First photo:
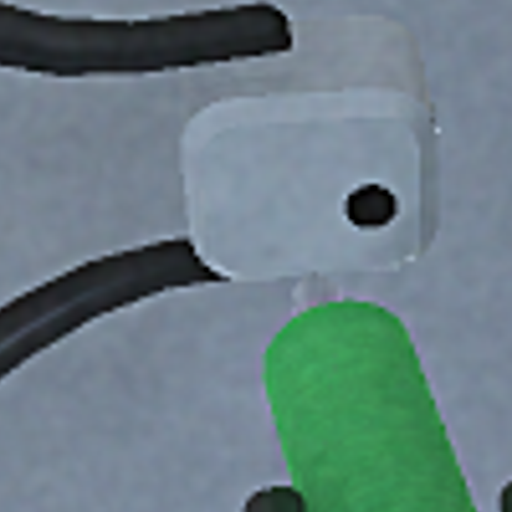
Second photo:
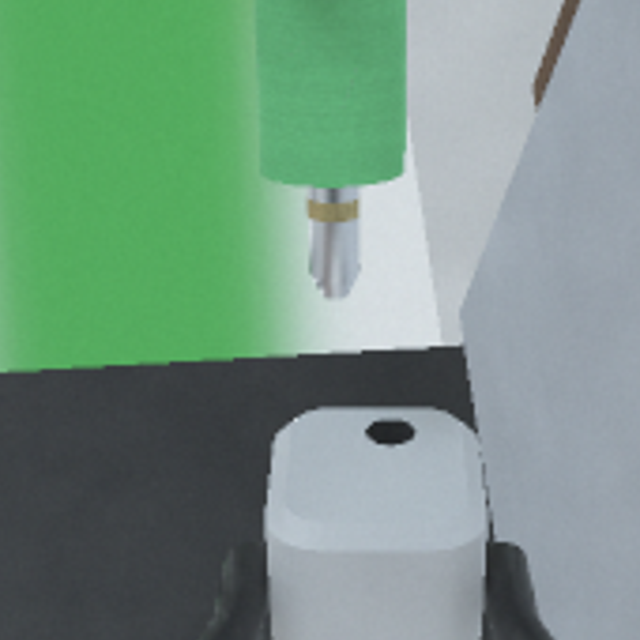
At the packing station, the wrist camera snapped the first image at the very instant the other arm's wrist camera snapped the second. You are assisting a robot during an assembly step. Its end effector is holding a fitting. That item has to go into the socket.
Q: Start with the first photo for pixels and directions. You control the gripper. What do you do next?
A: Tilt the fitting's rear end 8° left, pivoting on its tip. Shift the fitting 7.5 mm right and 6.6 mm farther from the camera. Then slide it straight in.
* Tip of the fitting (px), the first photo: (311, 282)
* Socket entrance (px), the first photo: (371, 207)
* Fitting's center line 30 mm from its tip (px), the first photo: (372, 466)
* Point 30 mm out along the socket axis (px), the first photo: (391, 368)
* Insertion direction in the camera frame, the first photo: [-0.07, -0.63, 0.77]
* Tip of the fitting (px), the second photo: (335, 296)
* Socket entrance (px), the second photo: (390, 432)
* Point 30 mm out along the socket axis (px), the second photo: (392, 204)
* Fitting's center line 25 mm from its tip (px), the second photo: (331, 64)
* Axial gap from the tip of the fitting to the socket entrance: 22.4 mm
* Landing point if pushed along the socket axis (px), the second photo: (338, 466)
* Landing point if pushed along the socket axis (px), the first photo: (302, 166)
